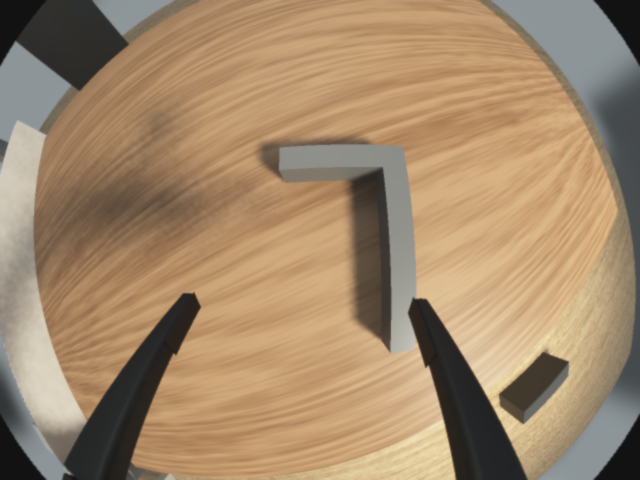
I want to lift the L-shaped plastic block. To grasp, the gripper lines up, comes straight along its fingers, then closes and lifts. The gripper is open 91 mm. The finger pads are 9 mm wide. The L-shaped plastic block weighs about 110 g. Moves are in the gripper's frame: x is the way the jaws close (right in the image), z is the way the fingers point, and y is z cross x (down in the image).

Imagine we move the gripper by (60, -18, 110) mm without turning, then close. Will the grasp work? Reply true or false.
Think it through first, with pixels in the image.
Open fingertips: (331, 184) and (437, 189)
Their height above the table: 13 mm
Way in: clear.
The fingers overlap it by 23 mm from their tips.
Width at the pads: 19 mm
Once gripped, the pads press on it head-on.
Weight: about 110 g
Center of mass: (374, 218)
The pads can hold that.
Answer: true
